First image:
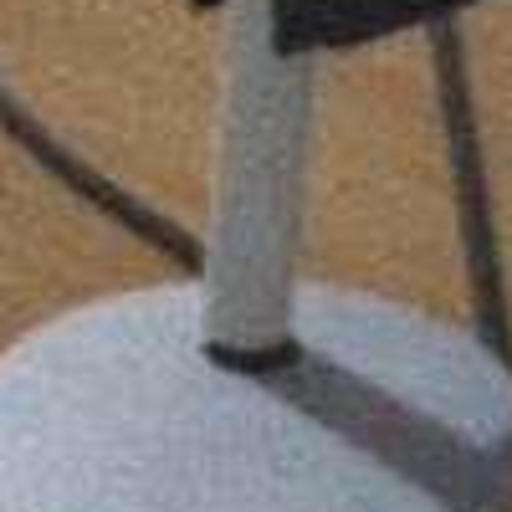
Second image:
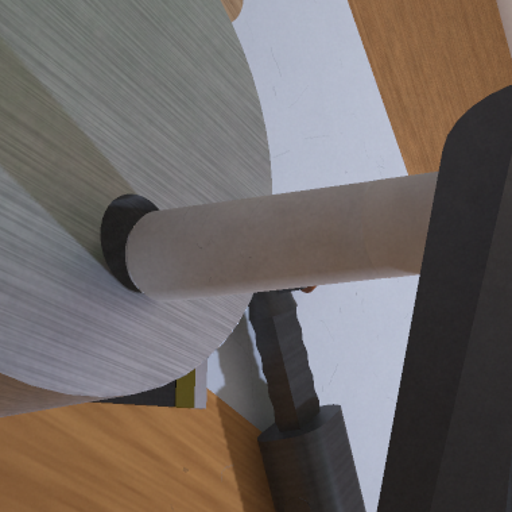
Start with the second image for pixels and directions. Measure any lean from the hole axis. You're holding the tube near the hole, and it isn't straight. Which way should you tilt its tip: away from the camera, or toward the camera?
toward
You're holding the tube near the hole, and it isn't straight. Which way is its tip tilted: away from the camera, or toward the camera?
away
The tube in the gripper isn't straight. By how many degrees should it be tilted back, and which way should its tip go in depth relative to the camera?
4.5°, tip toward the camera
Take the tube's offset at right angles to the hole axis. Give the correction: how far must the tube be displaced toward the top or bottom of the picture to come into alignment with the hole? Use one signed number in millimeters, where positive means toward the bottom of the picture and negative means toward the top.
-2 mm
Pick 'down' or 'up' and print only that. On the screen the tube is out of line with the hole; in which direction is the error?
down
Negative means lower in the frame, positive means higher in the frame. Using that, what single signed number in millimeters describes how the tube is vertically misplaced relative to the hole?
-2 mm
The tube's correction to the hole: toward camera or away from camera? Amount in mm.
Toward camera, 1 mm.
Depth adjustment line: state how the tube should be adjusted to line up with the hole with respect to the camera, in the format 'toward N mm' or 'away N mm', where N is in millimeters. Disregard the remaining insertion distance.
toward 1 mm
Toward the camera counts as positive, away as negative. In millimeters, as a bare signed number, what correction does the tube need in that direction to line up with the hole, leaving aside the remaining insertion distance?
1
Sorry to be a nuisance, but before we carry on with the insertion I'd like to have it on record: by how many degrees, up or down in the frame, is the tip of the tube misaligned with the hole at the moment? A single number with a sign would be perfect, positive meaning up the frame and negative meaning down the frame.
+3.6°
